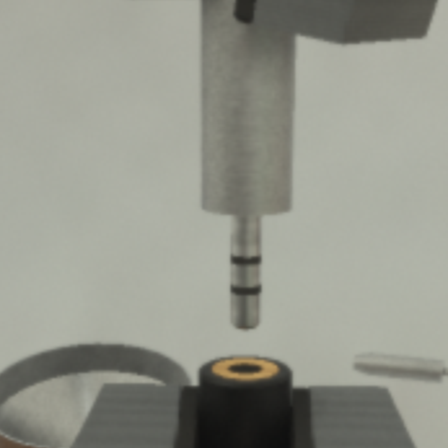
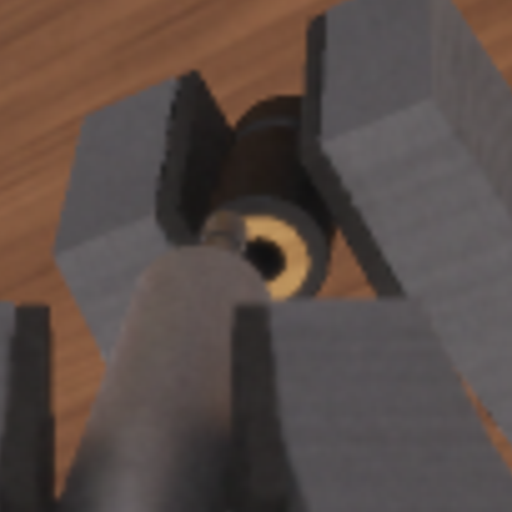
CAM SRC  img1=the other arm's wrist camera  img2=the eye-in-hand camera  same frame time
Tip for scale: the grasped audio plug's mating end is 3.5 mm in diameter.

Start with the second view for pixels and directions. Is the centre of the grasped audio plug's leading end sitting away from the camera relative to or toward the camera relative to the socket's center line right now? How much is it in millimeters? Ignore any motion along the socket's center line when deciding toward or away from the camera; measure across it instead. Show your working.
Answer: The second view: tip at (227, 228), socket at (260, 260)
The first view: tip at (245, 326), socket at (245, 368)
Let g be the gap along the axis, d the offset away from the second view's camera, and s the offset to the right in the second view
s ≈ -3.2 mm
In the second view it looks -1.7 mm out along the axis: 0.44 g + 0.9 d + 0.02 s = -1.7
In the first view it looks 5.0 mm out along the axis: 0.95 g - 0.23 d - 0.2 s = 5.0
Solving: g = 3.7 mm, d = -3.6 mm
Answer: toward, 3.6 mm
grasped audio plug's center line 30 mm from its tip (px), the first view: (248, 60)
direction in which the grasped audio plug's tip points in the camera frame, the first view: [-0.01, 0.94, 0.35]
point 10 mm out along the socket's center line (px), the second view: (246, 316)
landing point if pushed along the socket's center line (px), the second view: (233, 209)
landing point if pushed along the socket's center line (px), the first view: (245, 356)
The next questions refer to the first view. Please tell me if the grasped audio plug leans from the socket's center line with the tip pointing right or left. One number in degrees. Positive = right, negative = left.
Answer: 0
